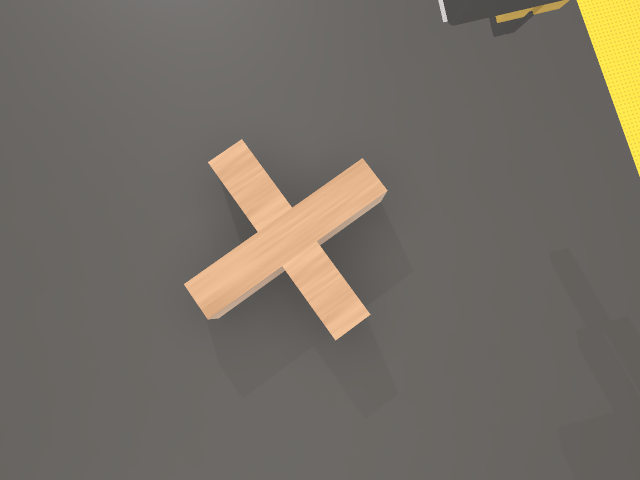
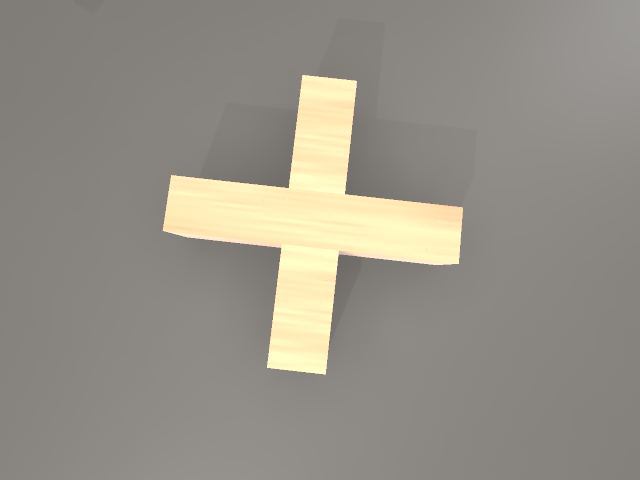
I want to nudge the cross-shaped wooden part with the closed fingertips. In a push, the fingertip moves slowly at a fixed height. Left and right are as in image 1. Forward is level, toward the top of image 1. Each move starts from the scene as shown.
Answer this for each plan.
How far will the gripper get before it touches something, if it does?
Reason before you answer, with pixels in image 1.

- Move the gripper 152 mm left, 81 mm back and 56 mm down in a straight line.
Path of the gripper's tip: (501, 24) to (245, 188)
Height above the table: 79 mm to 23 mm
After 156 mm, a finger hits the cross-shaped wooden part at (269, 178).
Answer: About 156 mm

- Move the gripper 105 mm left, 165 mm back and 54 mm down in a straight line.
Path of the gripper's tip: (501, 24) to (316, 317)
Height above the table: 79 mm to 25 mm
After 176 mm, a finger hits the cross-shaped wooden part at (332, 293).
Answer: About 176 mm

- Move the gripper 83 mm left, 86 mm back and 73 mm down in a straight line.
Path of the gripper's tip: (501, 24) to (348, 202)
Height above the table: 79 mm to 6 mm
After 106 mm, a finger hits the cross-shaped wooden part at (374, 174).
Answer: About 106 mm
